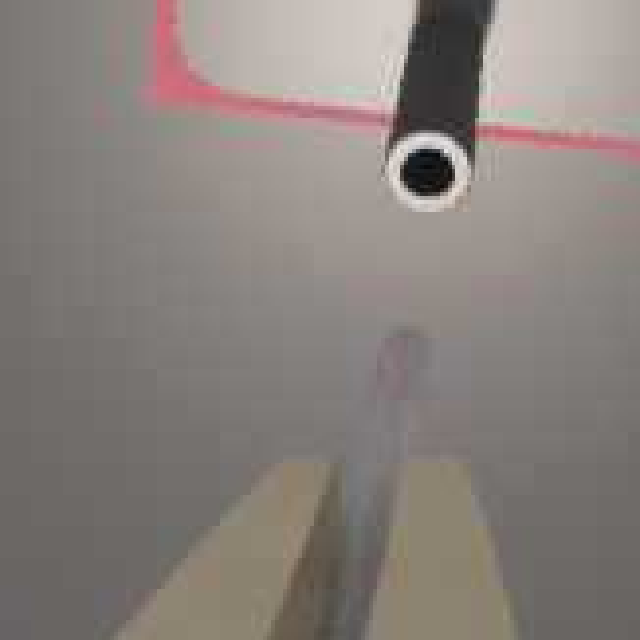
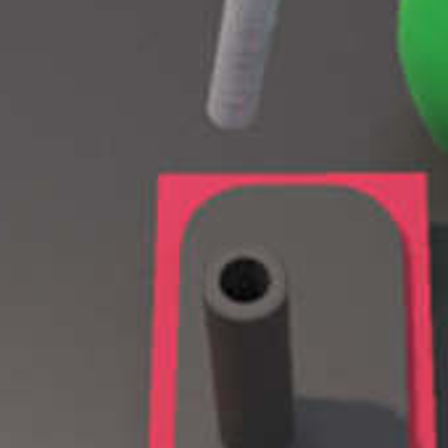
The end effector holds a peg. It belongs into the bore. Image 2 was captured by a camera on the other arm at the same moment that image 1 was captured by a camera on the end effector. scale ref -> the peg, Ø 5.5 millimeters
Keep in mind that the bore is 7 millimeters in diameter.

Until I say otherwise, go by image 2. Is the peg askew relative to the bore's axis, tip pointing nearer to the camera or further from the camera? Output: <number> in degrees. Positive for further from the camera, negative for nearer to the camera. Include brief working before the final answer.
Tip at (231, 111)
20 mm back along its center line: (249, 14)
If it were straight, that would be at (223, 15)
The difference has a component of 0.1 px nearer to the camera
At about 7.66 px/mm, that's 0.1 / 7.66 = 0.0 mm
Its tail end leans asin(0.0 / 20) = 0° that way
So: 0
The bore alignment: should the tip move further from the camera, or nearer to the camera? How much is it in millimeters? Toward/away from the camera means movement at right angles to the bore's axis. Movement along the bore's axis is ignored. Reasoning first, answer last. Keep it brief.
Image 2: tip at (231, 111), bore at (244, 280)
Image 1: tip at (407, 350), bore at (428, 173)
Let g be the gap along the axis, d the offset away from image 2's camera, and s the offset to the right in image 2
s ≈ 0.0 mm
In image 2 it looks 19.5 mm out along the axis: 0.46 g + 0.89 d = 19.5
In image 1 it looks 0.6 mm across the axis (right is positive): -0.99 d - 0.11 s = 0.6
Solving: g = 43.6 mm, d = -0.6 mm
So: Further, 0.6 mm
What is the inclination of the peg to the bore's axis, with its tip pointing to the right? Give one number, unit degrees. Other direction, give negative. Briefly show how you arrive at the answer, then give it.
Tip at (231, 111)
20 mm back along its center line: (249, 14)
If it were straight, that would be at (223, 15)
The difference has a component of 25.9 px to the right
At about 9.23 px/mm, that's 25.9 / 9.23 = 2.8 mm
Its tail end leans asin(2.8 / 20) = 8° that way, so its tip points to the left
So: -8
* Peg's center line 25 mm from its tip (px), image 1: (388, 459)
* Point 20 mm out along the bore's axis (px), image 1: (417, 244)
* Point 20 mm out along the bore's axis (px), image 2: (238, 206)
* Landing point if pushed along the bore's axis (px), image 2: (245, 284)
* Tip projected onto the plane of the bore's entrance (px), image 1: (432, 173)
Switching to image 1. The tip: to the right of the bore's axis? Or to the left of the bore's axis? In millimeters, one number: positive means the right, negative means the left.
0.6
